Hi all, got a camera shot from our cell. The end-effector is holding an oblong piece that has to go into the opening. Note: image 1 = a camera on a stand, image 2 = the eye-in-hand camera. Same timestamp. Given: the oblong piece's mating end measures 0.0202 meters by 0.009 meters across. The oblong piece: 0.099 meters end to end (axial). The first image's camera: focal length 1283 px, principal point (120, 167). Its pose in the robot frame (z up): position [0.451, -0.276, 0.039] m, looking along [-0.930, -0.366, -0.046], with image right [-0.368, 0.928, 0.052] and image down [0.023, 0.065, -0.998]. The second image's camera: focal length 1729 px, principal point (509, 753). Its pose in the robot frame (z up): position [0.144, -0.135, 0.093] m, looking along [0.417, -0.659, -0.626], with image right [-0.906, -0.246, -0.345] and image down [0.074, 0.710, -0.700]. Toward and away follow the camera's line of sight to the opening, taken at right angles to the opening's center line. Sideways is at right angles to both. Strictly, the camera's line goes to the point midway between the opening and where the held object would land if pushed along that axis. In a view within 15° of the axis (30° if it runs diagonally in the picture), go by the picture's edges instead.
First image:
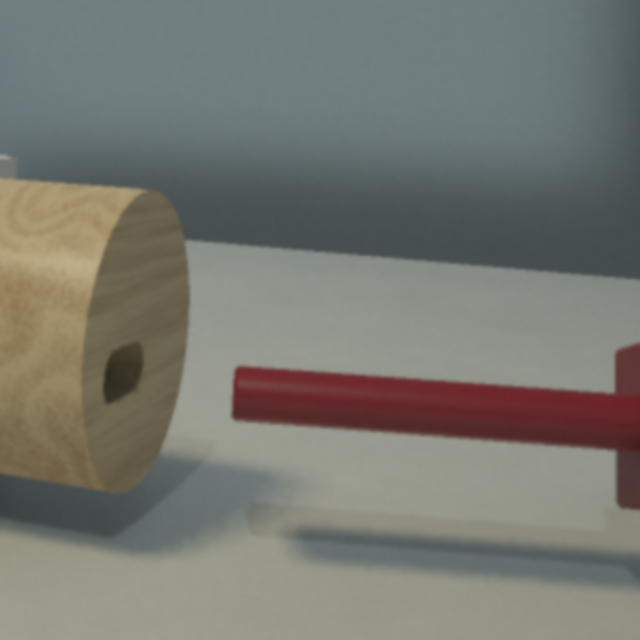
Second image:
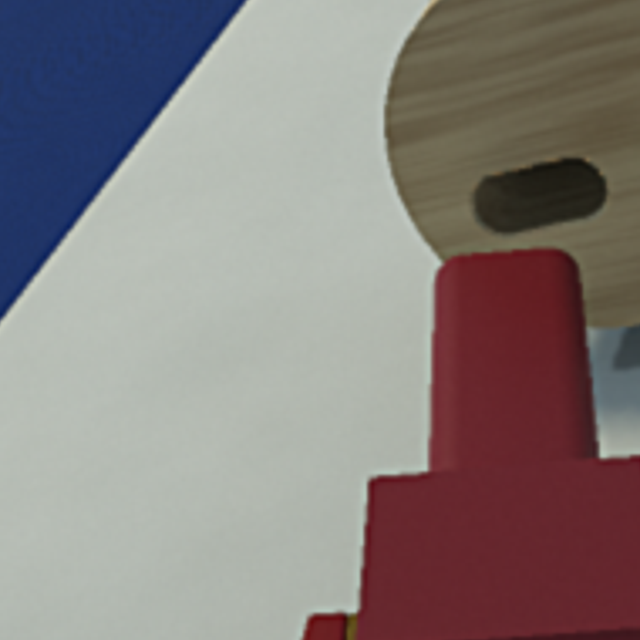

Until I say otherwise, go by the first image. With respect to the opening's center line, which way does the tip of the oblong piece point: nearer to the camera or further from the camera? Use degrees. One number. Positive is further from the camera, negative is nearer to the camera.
-16
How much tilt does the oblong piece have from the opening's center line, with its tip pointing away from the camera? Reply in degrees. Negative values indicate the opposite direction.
-16
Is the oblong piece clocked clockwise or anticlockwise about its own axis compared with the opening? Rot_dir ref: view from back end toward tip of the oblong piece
Clockwise
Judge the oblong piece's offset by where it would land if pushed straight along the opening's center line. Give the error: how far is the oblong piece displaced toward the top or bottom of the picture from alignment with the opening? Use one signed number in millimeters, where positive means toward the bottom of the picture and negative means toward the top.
+1.2 mm
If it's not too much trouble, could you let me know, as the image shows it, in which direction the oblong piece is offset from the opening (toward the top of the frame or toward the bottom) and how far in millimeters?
Toward the bottom of the frame, 1.2 mm
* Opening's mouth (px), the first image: (126, 372)
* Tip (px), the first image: (232, 393)
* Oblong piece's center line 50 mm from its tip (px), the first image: (527, 415)
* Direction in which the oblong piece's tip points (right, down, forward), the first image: [-0.99, -0.06, 0.09]
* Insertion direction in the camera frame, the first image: [-0.93, -0.07, 0.37]
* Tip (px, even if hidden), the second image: (507, 279)
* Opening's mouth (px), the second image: (538, 198)
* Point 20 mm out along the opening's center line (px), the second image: (504, 271)
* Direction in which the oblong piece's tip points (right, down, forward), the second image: [-0.02, -0.66, 0.75]
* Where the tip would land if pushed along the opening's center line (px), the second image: (541, 206)
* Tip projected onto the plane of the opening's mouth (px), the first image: (125, 379)
